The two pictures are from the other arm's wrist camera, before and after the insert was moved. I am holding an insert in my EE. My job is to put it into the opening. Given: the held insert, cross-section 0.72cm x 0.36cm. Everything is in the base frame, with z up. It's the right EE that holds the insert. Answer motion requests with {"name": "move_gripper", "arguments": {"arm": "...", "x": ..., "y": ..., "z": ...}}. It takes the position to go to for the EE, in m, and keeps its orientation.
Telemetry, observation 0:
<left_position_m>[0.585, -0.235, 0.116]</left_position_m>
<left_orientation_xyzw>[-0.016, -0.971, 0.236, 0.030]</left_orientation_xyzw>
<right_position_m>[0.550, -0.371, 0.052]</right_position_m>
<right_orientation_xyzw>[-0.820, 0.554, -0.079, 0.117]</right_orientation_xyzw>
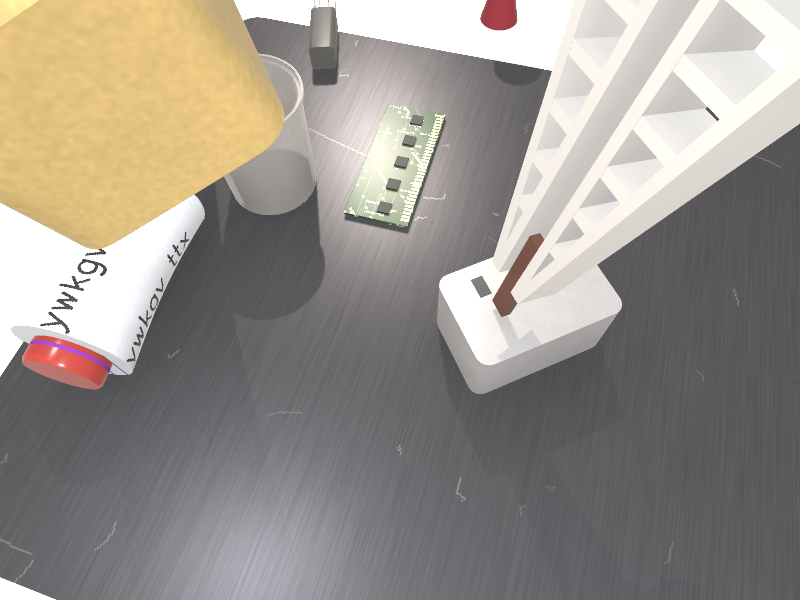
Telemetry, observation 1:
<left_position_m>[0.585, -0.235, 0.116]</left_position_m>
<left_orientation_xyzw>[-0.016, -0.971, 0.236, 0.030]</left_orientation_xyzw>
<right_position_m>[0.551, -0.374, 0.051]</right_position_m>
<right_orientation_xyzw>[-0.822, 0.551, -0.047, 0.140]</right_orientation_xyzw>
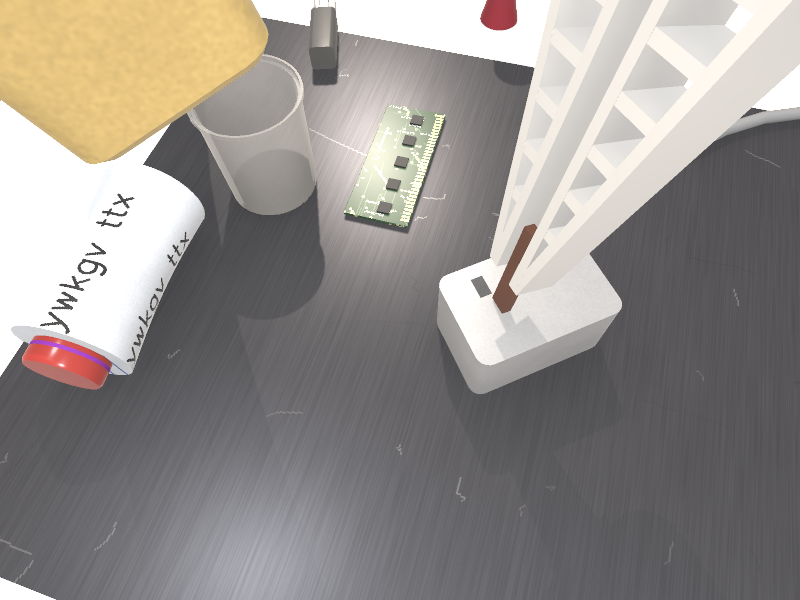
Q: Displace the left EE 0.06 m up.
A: {"name": "move_gripper", "arguments": {"arm": "left", "x": 0.585, "y": -0.235, "z": 0.176}}
